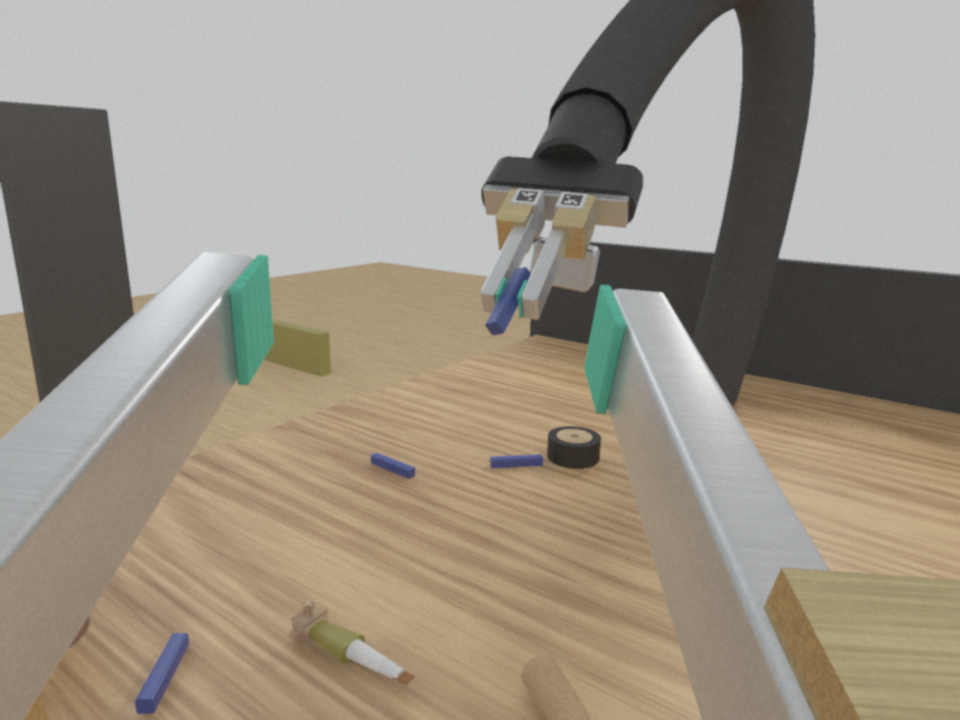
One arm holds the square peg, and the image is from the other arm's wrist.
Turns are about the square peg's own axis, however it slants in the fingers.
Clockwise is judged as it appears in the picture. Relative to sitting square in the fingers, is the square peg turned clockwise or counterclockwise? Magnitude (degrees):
Counterclockwise, 26°
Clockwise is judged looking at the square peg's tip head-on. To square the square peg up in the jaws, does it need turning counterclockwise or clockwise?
Clockwise
